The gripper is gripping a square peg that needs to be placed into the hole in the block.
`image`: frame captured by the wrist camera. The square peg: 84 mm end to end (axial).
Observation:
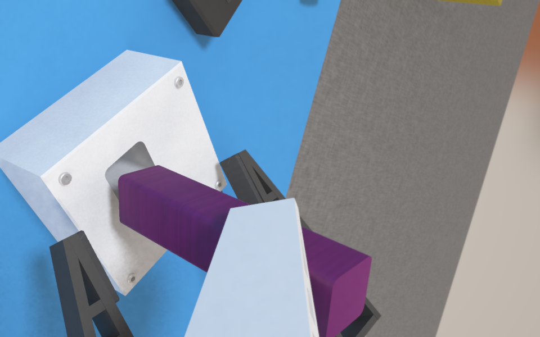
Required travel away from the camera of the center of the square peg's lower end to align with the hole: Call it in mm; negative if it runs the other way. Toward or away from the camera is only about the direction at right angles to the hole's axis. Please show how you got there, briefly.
Tip at (141, 194), hole at (133, 174)
Gap along the axis ≈ 9.9 mm
Pushed straight in, it lands at (122, 185)
Its miss has a component of 5.0 px nearer to the camera
Scale that way ≈ 2.08 px/mm
Offset = 5.0 / 2.08 = 2.4 mm
So: +2.4
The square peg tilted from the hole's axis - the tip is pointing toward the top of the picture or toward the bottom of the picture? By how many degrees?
Up, 2 degrees
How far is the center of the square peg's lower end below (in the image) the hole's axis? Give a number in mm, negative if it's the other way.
+5.1
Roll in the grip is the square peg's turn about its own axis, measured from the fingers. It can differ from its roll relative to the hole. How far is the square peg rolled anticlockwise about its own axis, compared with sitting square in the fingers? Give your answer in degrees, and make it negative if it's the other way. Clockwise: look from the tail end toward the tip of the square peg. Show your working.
Across its tip, its midline runs from (140, 169) to (141, 217)
Square in the fingers, that would run from (129, 176) to (152, 210)
So it's rolled about 30° clockwise
So: -30
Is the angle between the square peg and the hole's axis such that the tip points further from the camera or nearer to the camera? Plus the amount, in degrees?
Further, 4 degrees
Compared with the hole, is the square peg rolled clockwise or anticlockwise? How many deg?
Clockwise, 27 degrees
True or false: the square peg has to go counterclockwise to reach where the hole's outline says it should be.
True.
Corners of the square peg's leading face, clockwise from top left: (117, 175), (162, 163), (162, 210), (119, 225)
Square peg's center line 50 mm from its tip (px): (248, 247)
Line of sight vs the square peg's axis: 42 degrees
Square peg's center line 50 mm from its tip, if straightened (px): (256, 243)
